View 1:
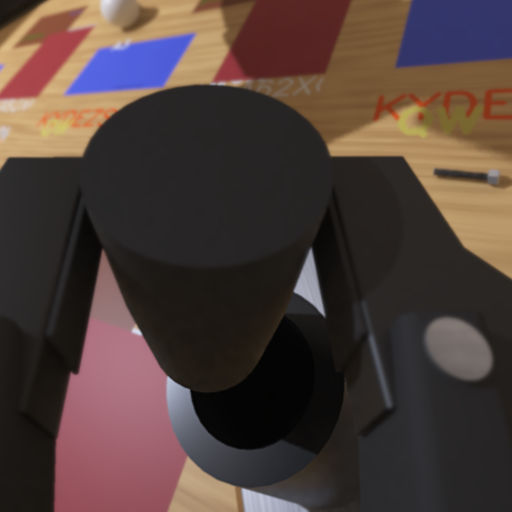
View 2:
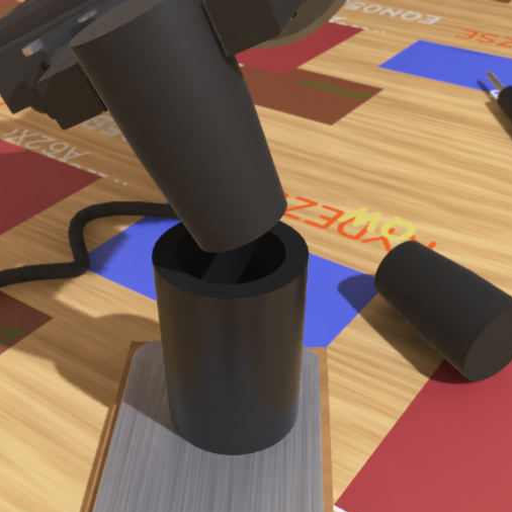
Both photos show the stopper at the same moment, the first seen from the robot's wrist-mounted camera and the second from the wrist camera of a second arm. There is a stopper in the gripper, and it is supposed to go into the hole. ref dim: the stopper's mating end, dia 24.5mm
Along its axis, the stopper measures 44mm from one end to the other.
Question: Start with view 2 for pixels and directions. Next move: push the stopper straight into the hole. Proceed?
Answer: Not yet. Swing the stopper's rear end 24° right and 5° towards the camera, pivoting on its tip. Move the stopper 3 mm left and 5 mm away from the camera. Then push it straight in.
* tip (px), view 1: x=207, y=331
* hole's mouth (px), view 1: x=248, y=372
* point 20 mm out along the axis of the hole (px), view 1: x=203, y=334
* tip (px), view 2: x=242, y=222
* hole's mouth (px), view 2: x=230, y=251
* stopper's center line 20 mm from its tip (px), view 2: x=198, y=135
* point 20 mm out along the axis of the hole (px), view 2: x=228, y=168
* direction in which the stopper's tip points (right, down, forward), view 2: [0.42, 0.70, 0.58]
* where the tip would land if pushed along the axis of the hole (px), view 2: x=242, y=264
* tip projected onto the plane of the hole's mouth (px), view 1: x=230, y=350
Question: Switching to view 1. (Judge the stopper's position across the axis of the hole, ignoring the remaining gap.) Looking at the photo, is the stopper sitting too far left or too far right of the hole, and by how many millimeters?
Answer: Too far left, 4 mm
